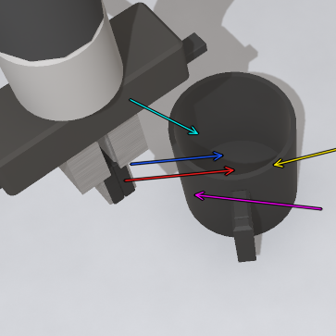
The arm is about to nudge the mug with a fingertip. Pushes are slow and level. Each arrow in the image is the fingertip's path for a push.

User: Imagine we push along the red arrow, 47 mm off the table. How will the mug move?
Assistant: It slides, and turns counterclockwise by about 20° (seen from above).
